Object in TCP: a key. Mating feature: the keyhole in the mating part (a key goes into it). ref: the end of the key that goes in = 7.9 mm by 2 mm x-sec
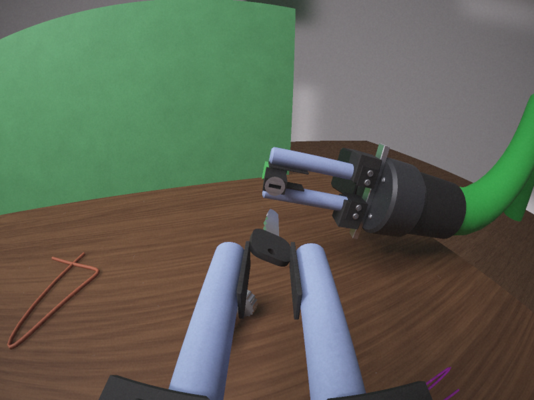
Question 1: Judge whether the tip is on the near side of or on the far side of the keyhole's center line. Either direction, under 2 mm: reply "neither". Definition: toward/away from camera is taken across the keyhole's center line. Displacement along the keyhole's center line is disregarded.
far side
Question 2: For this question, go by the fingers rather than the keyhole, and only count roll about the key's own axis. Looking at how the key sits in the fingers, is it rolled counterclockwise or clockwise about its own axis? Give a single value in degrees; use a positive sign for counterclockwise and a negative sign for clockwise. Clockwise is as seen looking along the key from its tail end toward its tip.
-25.2
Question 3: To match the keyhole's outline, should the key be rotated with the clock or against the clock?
against
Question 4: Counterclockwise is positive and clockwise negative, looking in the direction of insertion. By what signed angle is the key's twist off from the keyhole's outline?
-14.4°
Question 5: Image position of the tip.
(271, 210)
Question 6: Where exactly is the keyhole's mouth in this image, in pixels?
(274, 186)
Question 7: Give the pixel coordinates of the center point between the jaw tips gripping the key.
(270, 253)
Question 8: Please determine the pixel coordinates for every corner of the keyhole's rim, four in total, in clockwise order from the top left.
(269, 183), (281, 185), (280, 189), (268, 187)
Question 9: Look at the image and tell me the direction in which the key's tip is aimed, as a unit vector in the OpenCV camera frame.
[0.02, -0.38, 0.92]
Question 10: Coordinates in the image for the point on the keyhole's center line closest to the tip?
(275, 204)
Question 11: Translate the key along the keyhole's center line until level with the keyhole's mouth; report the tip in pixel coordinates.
(271, 192)
